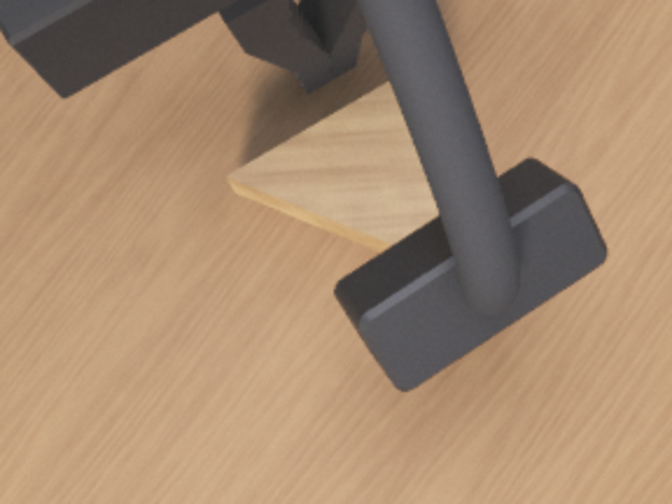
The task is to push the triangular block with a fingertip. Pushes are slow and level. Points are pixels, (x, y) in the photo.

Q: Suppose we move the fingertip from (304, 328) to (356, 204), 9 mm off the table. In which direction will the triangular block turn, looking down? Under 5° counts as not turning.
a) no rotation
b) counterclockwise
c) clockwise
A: a
